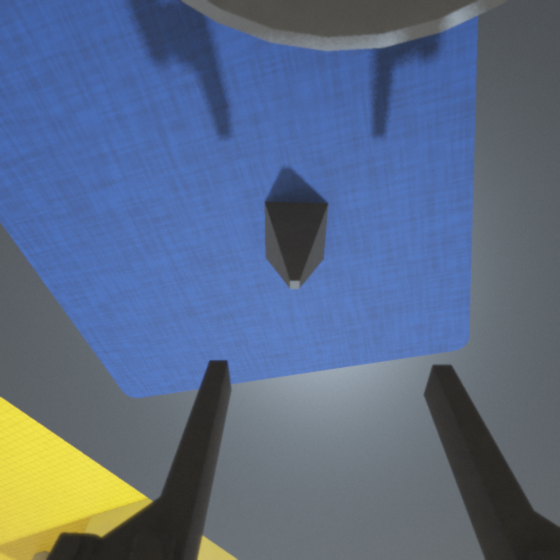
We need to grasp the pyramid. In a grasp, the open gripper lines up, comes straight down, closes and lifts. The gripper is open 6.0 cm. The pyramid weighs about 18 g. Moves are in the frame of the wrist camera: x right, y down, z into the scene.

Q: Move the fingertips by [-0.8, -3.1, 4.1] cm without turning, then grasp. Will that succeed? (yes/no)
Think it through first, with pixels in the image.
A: Open fingertips: [225, 275] and [368, 277]
Their height above the table: 4.3 cm
Way in: clear.
The fingers overlap it by 0.8 cm from their tips.
Width at the pads: 0.7 cm
Once gripped, the pads press on it about 15° from head-on.
Weight: about 18 g
Center of mass: [295, 244], 0.0 cm horizontally from the middle of where it's gripped
The pads can hold that.
Answer: yes

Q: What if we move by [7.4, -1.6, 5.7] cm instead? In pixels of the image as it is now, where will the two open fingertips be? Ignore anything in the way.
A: [404, 309] and [536, 311]

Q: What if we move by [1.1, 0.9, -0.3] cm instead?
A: [264, 408] and [468, 413]

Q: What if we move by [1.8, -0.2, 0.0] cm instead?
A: [287, 369] and [486, 374]

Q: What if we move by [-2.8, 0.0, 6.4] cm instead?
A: [192, 340] and [315, 342]
